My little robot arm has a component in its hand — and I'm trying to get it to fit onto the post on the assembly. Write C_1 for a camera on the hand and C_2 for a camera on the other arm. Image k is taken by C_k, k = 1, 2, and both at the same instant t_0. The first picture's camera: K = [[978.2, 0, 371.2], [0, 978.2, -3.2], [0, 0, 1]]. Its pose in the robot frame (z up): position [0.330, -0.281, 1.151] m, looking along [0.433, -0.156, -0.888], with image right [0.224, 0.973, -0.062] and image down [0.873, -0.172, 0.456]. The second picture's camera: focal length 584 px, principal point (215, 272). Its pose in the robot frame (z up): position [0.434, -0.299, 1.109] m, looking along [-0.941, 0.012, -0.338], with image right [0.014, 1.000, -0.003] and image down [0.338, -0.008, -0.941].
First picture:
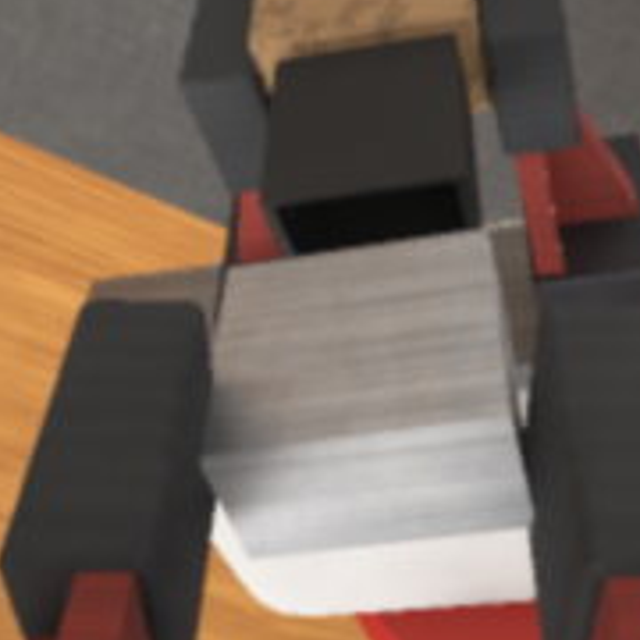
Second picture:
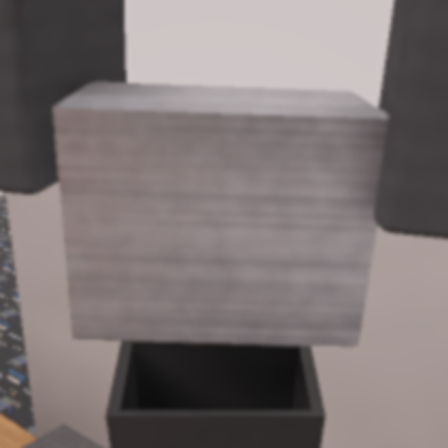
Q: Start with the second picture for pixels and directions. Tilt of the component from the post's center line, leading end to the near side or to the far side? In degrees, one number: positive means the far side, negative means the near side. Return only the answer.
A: -8.3
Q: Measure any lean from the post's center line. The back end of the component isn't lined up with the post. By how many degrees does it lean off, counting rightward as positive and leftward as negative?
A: +1.9°
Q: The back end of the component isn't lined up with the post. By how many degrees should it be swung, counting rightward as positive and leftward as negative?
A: -1.9°
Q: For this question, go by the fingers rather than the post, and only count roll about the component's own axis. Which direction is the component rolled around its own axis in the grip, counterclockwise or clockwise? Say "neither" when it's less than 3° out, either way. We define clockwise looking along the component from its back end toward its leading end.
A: counterclockwise
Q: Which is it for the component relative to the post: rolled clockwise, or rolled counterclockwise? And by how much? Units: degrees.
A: 0.0°
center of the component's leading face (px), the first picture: (372, 299)
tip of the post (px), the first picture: (373, 225)
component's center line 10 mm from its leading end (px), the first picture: (371, 404)
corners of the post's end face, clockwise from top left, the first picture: (258, 203), (467, 175), (484, 245), (289, 270)
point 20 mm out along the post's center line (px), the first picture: (372, 445)
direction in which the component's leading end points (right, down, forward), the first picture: [0.01, -0.53, 0.85]
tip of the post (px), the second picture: (215, 373)
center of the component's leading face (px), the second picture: (215, 304)
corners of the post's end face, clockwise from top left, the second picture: (121, 337), (309, 337), (326, 415), (105, 415)
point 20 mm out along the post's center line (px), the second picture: (215, 170)
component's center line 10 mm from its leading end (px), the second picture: (219, 190)
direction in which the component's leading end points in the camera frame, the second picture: [-0.03, 0.91, 0.42]
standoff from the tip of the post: 7.8 mm
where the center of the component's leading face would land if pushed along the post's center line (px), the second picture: (215, 372)
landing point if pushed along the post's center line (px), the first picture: (373, 224)
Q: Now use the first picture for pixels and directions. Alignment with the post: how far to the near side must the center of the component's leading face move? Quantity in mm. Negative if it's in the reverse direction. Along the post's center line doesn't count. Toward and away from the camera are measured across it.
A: -0.2
